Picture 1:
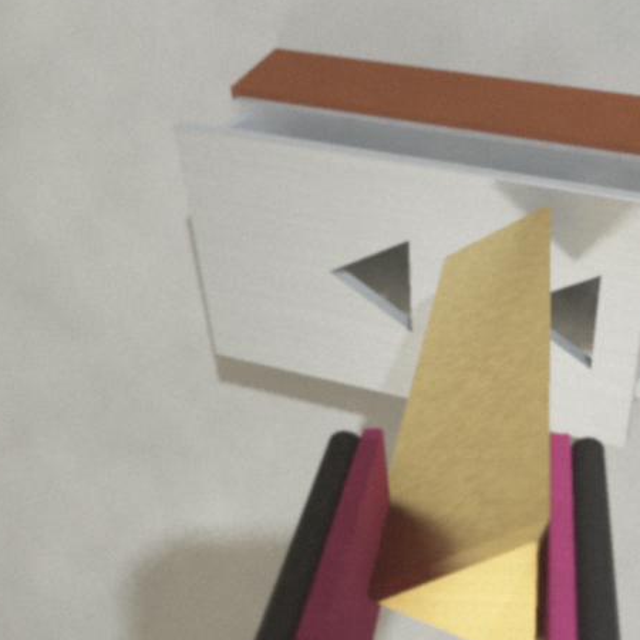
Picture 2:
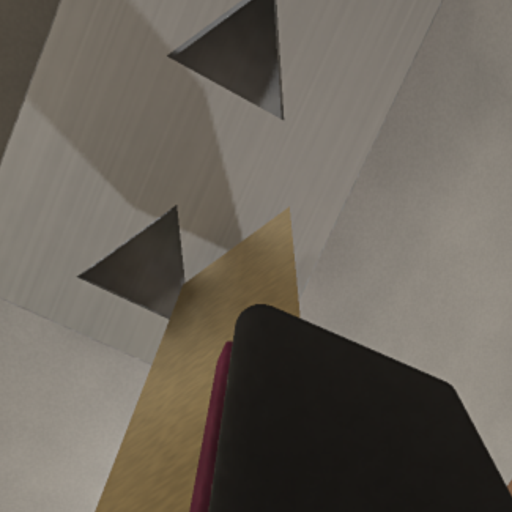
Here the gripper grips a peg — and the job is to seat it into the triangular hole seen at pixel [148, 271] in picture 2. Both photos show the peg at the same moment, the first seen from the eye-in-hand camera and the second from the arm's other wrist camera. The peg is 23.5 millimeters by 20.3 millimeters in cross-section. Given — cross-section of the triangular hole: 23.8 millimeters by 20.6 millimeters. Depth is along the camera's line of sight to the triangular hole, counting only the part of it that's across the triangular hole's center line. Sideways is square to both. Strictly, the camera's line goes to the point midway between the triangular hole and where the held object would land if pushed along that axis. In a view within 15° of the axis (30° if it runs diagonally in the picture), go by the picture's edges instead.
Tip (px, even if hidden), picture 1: (514,256)
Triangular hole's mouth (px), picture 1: (565,318)
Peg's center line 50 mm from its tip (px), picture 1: (500,407)
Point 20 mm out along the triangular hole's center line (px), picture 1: (538,366)
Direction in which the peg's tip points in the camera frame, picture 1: [0.03, -0.52, 0.85]
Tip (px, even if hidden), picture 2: (257,275)
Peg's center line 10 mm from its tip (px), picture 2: (256,292)
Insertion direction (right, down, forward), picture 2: [-0.11, -0.26, 0.96]
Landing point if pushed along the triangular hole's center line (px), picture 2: (252,272)
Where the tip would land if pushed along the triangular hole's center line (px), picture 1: (531,233)

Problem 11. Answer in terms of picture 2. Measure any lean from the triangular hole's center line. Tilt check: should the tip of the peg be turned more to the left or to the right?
left

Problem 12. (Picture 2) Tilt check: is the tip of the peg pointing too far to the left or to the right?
right

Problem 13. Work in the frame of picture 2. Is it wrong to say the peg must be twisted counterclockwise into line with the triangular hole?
Yes

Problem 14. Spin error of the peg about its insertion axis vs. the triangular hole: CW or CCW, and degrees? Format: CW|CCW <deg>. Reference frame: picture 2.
CCW 2.2

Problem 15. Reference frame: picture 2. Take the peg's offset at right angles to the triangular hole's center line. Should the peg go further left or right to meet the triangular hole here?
left

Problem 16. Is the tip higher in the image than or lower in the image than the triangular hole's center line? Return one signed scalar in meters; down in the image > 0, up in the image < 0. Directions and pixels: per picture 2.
0.0003

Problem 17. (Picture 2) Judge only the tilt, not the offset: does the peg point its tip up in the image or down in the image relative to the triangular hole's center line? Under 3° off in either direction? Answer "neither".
Up

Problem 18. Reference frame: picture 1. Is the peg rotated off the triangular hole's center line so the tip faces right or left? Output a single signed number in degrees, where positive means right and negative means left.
-13.9

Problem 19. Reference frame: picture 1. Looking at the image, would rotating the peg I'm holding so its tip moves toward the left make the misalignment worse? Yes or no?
Yes

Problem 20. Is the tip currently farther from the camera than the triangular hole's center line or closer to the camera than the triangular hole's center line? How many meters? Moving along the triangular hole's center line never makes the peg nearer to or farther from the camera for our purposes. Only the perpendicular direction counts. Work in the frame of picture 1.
Closer, 0.0132 m
